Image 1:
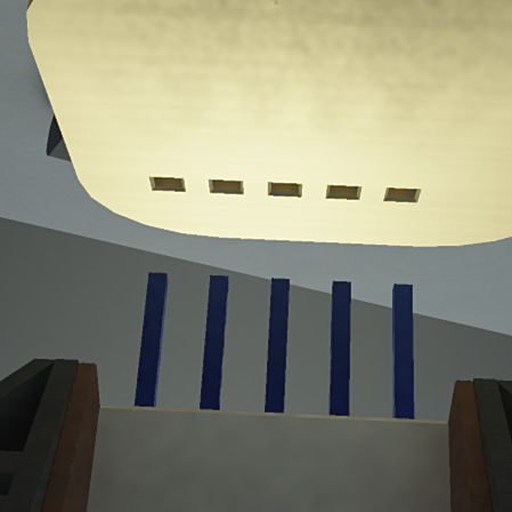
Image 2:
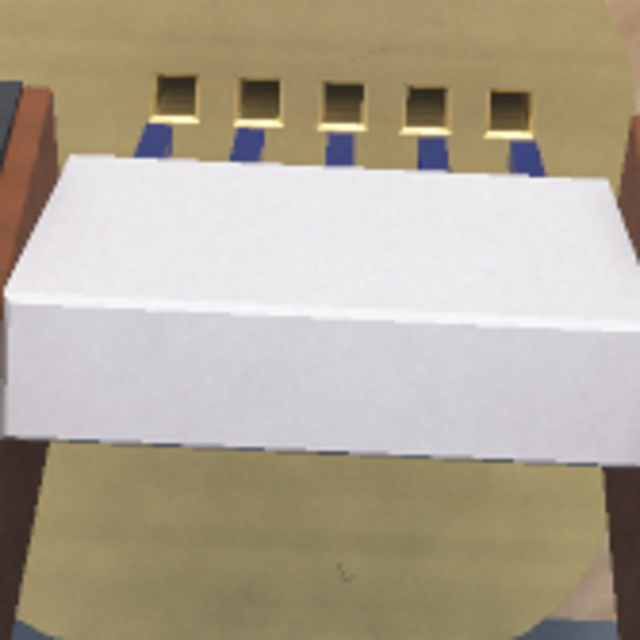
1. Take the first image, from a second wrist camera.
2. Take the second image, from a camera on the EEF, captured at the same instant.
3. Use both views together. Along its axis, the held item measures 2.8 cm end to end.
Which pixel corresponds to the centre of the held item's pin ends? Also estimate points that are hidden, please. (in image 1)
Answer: [280, 281]

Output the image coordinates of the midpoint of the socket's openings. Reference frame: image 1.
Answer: [284, 189]

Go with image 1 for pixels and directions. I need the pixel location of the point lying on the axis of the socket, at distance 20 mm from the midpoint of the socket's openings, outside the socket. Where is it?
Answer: [273, 426]

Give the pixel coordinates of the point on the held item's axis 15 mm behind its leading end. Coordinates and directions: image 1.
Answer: [271, 469]

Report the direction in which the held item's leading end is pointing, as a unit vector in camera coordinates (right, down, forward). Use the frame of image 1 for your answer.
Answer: [0.04, -0.88, 0.48]

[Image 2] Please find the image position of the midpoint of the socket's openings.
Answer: [342, 105]

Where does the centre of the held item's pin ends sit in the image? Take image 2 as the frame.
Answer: [340, 145]

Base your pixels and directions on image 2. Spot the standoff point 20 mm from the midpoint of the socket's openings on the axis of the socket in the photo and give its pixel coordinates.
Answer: [336, 237]

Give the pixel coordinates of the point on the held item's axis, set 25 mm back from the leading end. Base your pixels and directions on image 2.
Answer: [329, 354]

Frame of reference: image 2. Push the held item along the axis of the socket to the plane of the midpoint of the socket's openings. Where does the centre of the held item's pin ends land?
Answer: [343, 99]

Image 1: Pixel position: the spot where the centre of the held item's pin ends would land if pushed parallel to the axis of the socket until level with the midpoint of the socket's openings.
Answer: [284, 191]

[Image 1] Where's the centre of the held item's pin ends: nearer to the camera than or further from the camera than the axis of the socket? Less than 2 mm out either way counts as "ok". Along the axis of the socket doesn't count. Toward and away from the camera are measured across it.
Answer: ok
